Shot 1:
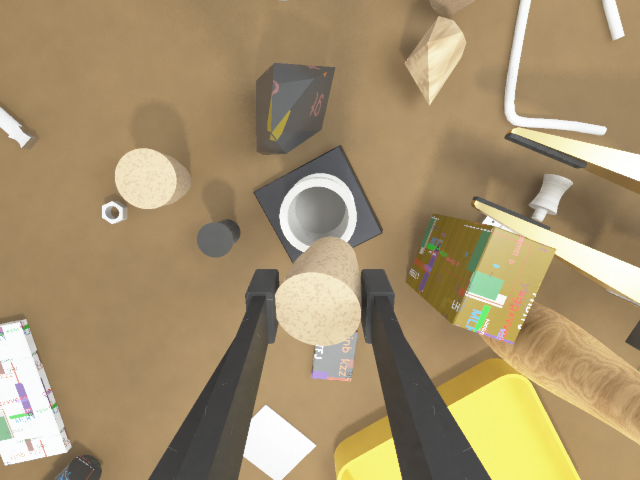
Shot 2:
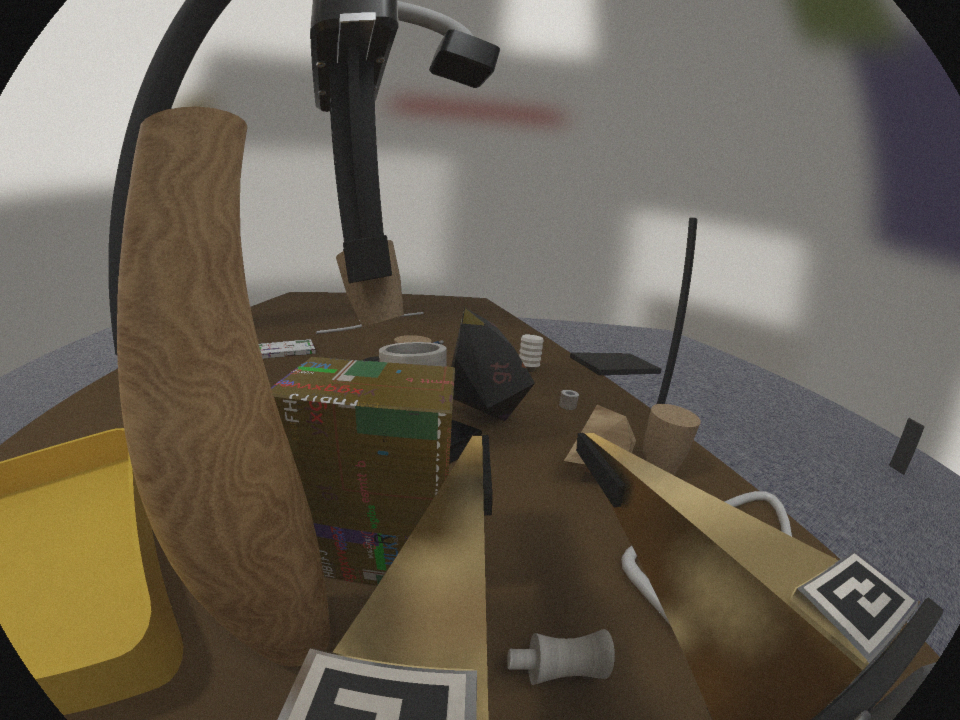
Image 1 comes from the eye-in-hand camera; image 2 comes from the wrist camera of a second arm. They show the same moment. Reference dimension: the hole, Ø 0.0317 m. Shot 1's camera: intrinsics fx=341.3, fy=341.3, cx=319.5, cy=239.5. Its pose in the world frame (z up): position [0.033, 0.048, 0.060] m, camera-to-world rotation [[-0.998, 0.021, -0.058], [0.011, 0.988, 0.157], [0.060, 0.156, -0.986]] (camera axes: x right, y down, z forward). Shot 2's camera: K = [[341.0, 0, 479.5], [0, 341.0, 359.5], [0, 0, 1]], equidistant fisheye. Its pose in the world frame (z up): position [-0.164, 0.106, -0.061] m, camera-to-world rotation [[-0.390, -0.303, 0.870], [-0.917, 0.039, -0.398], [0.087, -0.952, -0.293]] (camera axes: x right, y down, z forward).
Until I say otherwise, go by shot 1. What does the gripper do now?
Tilt the held object's tail end 8° right and 13° up in the image, pivoting on its leading end. Shift the held object 7 mm left and 17 mm up in the image. Then slide it straight in.
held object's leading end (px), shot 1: (331, 259)
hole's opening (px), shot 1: (317, 217)
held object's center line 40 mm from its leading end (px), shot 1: (316, 309)
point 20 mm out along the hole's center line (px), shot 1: (316, 223)
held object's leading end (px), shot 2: (383, 321)
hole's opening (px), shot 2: (412, 348)
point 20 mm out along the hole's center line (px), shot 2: (411, 314)
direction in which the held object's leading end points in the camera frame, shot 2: [0.25, 0.95, 0.18]
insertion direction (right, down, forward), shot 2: [-0.01, 0.97, 0.23]
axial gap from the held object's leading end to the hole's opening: 18 mm
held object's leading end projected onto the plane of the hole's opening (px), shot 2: (384, 352)
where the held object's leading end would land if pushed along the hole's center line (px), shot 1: (331, 250)
